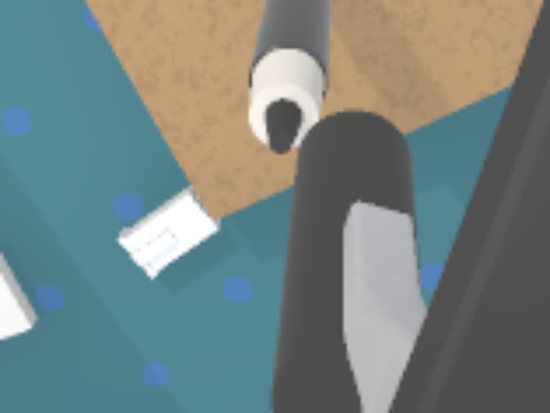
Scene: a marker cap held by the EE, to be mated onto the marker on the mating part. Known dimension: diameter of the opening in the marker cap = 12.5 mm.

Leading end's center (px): (354, 161)
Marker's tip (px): (280, 142)
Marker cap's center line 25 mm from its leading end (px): (352, 259)
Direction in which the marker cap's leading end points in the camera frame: [0.02, -0.39, 0.92]
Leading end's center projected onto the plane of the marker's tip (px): (354, 155)
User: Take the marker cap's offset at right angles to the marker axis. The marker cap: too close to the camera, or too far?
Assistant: Too far
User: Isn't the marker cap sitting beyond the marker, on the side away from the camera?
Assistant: Yes
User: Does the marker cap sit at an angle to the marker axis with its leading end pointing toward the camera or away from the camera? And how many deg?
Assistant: 4° toward
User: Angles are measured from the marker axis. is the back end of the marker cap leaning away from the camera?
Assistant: yes
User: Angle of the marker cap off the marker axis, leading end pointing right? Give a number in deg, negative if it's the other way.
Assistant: 1
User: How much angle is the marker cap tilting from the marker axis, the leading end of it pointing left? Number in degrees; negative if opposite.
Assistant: -1
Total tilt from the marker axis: 4°
